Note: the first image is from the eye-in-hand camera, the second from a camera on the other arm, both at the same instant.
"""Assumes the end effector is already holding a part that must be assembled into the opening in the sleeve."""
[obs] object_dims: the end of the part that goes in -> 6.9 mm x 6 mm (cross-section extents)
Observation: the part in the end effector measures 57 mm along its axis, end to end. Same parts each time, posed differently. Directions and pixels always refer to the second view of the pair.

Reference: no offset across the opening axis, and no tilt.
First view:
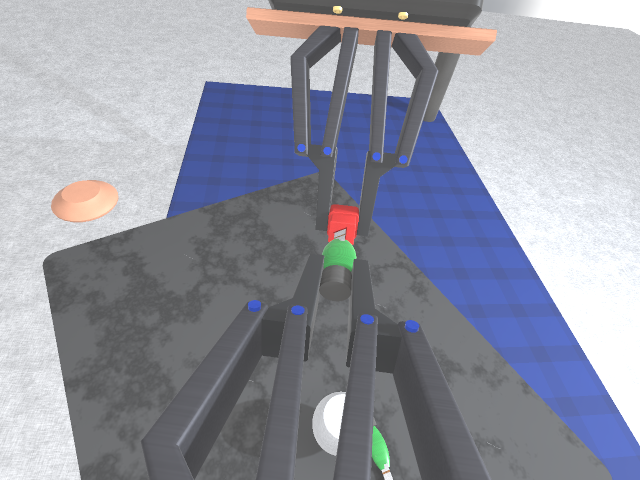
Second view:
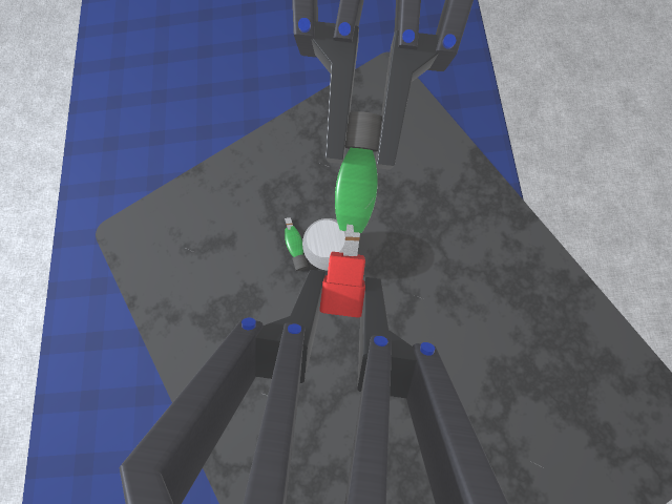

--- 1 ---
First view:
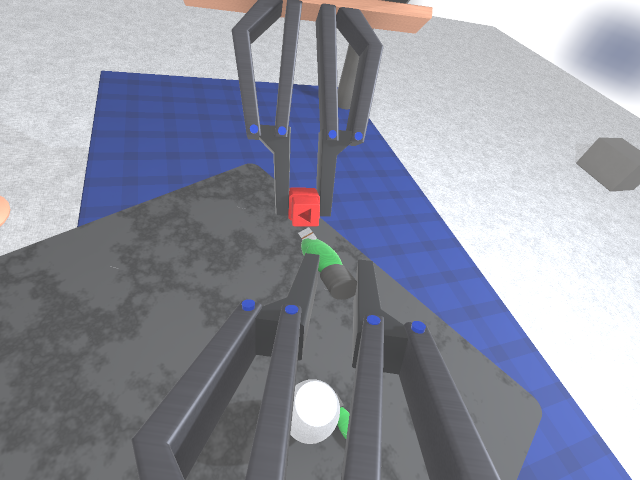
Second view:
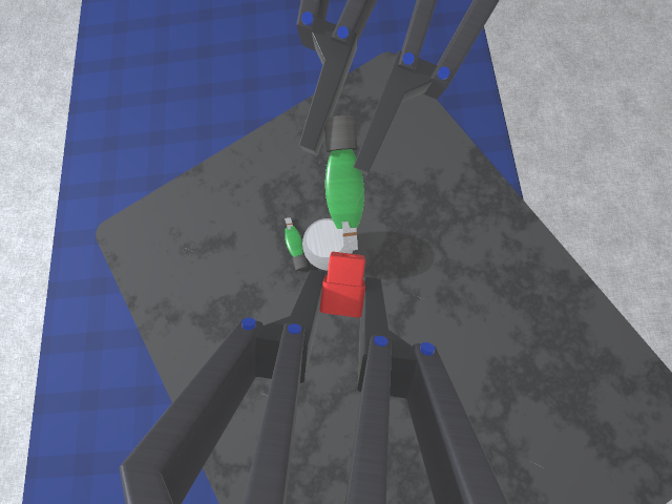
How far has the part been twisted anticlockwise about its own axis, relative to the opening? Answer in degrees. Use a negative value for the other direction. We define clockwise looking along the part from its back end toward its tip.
-3
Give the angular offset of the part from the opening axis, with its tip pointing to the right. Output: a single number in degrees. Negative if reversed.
11
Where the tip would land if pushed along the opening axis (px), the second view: (348, 252)

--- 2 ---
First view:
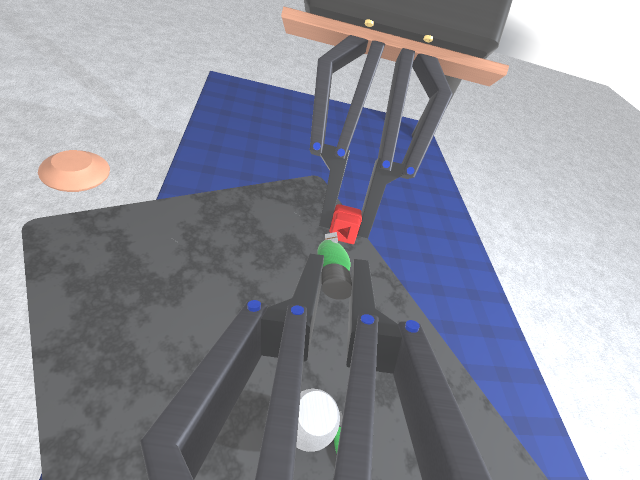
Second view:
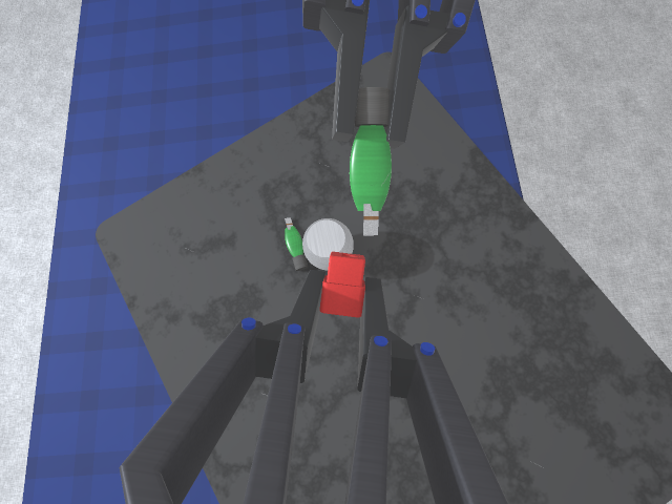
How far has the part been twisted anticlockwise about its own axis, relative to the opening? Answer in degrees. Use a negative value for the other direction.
-5
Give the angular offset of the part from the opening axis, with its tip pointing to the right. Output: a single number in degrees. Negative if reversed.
6
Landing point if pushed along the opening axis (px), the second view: (365, 257)

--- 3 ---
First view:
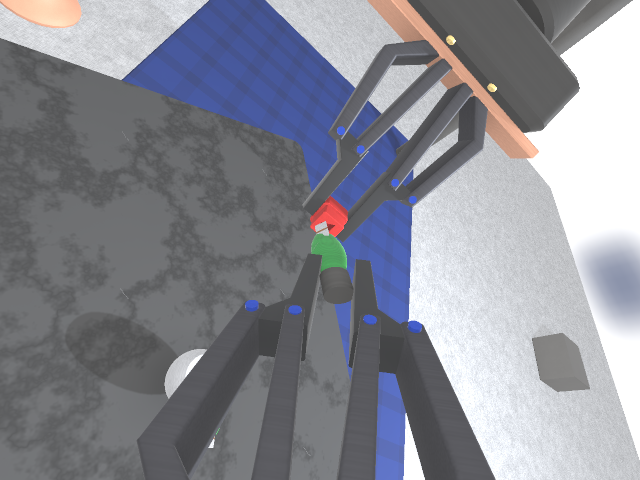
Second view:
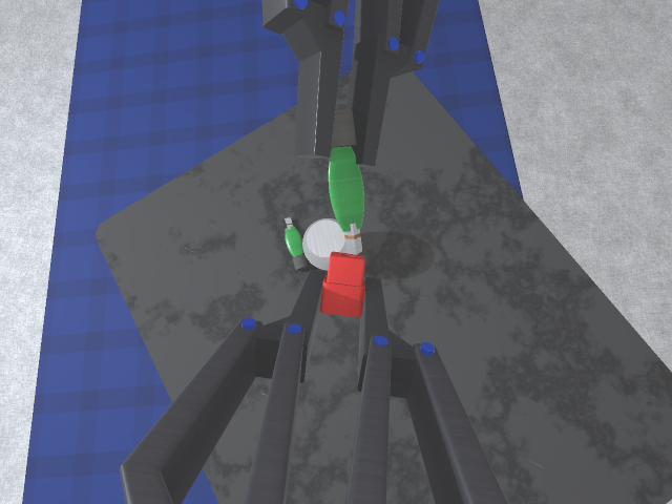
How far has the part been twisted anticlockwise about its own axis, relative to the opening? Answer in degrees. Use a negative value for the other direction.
37
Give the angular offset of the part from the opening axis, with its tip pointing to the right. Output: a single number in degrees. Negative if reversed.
15
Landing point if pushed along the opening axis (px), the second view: (354, 256)

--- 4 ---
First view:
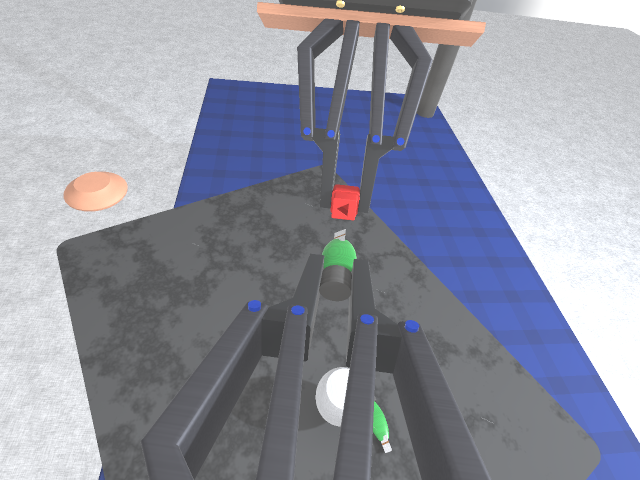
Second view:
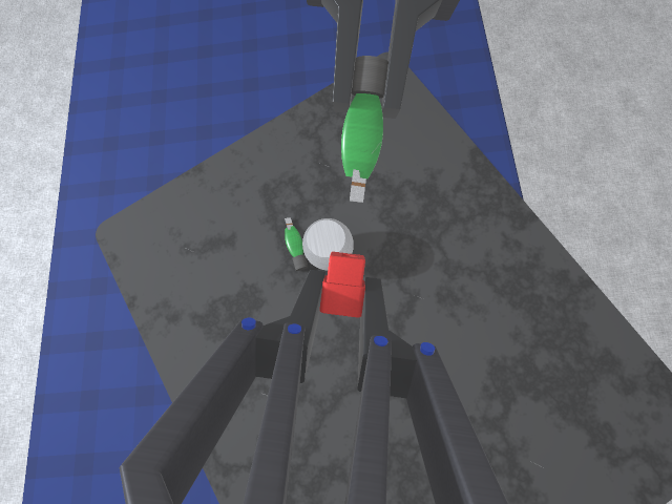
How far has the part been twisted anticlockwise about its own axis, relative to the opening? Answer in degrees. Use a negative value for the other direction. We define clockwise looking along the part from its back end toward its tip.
0
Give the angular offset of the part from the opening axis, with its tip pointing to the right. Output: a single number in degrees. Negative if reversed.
0
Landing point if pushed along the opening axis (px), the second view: (347, 253)

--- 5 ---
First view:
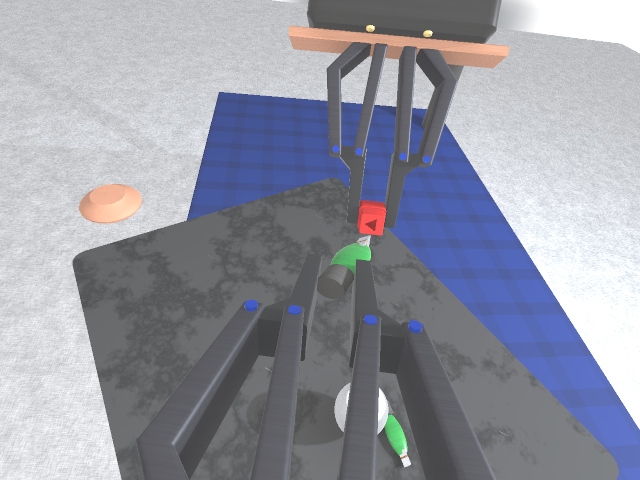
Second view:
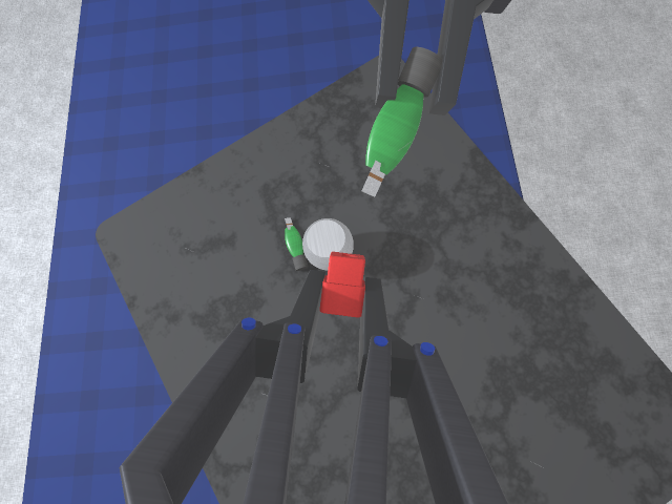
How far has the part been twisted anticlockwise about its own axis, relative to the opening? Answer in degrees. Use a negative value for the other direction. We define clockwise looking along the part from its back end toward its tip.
0
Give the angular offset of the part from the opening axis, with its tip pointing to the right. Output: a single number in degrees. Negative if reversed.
-17
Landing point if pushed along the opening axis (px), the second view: (357, 257)
